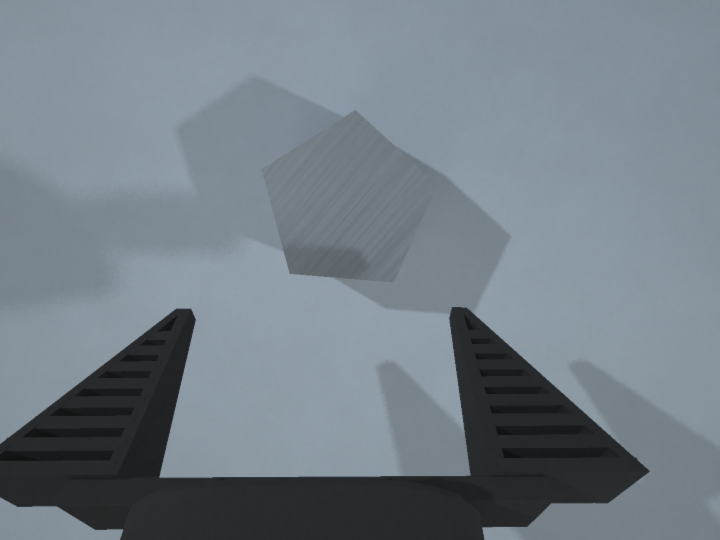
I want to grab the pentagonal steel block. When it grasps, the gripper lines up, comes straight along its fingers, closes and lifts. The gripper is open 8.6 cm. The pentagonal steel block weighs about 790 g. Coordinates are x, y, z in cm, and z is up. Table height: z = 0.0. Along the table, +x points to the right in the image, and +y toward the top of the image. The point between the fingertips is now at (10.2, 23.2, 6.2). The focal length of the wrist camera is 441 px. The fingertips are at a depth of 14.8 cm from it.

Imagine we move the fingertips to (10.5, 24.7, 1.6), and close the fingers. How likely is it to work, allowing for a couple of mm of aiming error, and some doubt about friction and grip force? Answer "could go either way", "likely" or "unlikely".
could go either way
